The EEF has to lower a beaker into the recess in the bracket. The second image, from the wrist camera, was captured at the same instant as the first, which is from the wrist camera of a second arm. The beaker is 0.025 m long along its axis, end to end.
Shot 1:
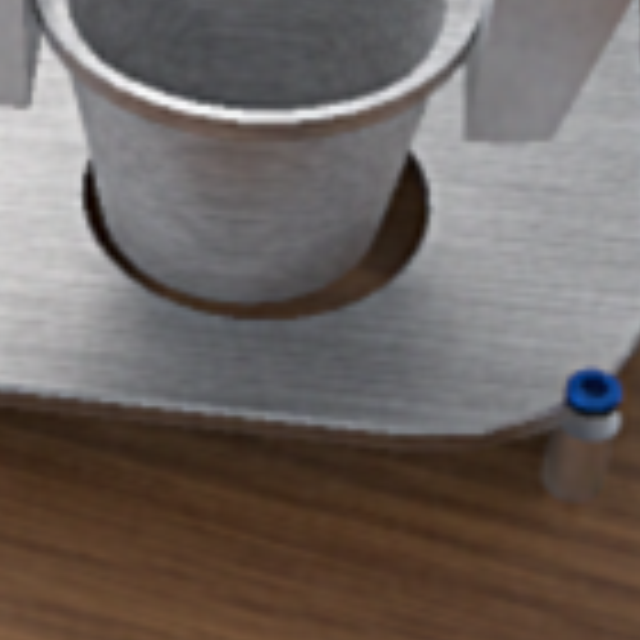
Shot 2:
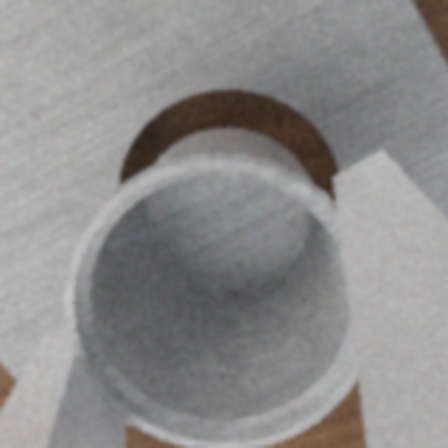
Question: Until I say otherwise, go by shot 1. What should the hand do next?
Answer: It's lined up and straight, so push it straight in.
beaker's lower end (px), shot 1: [240, 203]
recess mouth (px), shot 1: [255, 193]
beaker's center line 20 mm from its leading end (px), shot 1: [253, 18]
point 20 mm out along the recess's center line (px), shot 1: [270, 8]
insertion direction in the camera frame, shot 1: [-0.01, 0.70, 0.71]
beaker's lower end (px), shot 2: [228, 212]
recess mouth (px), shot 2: [229, 197]
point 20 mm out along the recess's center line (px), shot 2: [223, 271]
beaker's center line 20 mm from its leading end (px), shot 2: [221, 287]
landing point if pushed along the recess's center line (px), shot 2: [228, 211]
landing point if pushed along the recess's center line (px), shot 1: [240, 204]
